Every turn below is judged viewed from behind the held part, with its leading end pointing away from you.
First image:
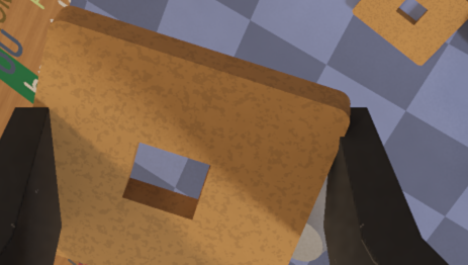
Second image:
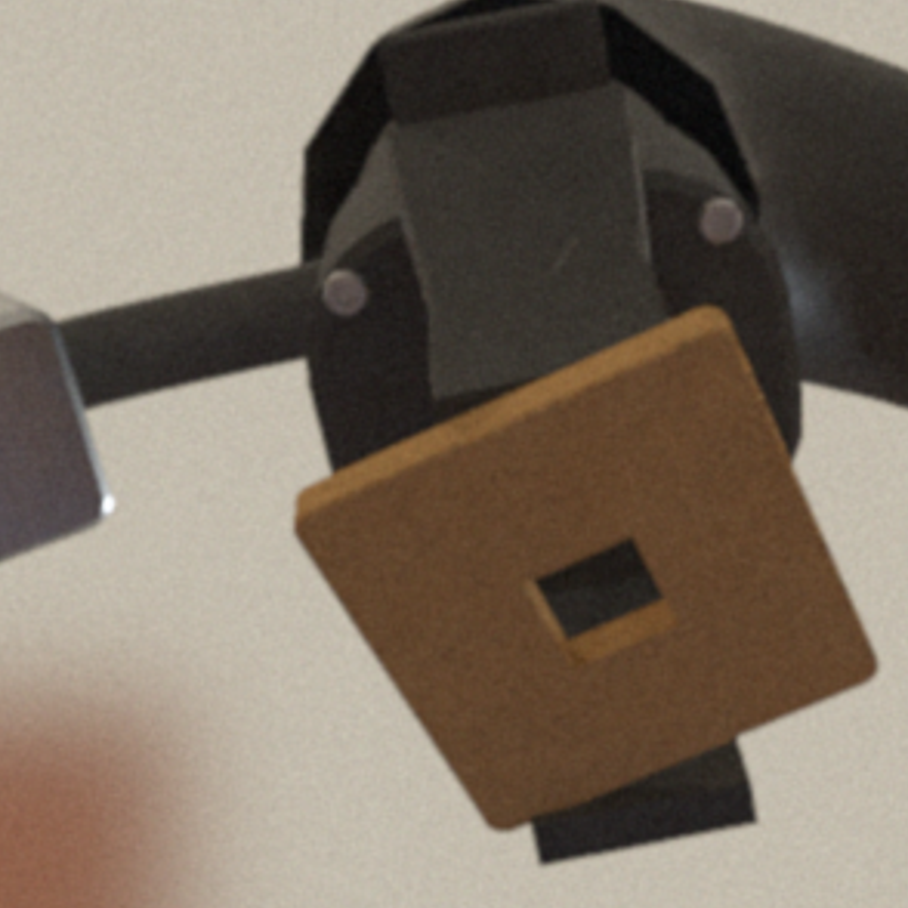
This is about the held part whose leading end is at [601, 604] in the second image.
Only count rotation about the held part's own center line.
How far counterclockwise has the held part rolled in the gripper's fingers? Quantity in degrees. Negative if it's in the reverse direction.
-15
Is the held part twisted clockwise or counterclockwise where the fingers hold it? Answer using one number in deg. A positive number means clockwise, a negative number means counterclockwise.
+15
